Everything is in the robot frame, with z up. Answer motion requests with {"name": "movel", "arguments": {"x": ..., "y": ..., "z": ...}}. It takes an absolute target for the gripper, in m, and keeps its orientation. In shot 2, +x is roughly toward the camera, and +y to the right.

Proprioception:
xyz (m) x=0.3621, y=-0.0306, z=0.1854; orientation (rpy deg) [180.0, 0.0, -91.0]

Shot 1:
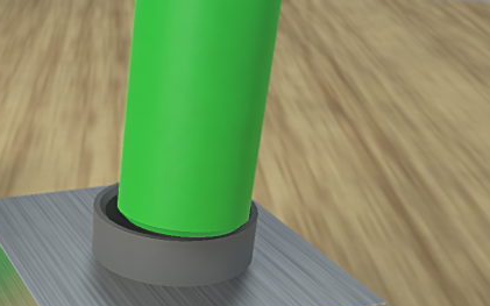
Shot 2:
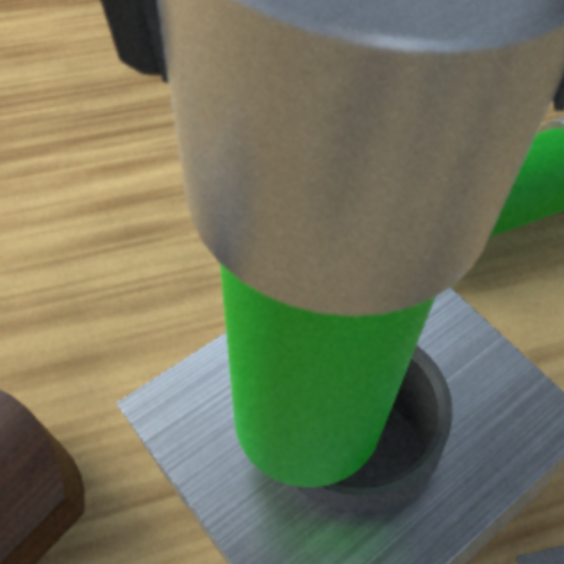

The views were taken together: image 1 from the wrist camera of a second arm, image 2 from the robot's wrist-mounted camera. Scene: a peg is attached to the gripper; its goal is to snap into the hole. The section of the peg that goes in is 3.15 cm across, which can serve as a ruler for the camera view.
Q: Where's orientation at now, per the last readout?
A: [180.0, 0.0, -91.0]

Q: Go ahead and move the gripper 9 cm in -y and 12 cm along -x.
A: {"name": "movel", "arguments": {"x": 0.2421, "y": -0.1206, "z": 0.1854}}

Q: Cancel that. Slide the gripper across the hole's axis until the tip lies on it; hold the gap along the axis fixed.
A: {"name": "movel", "arguments": {"x": 0.3569, "y": -0.0194, "z": 0.1854}}
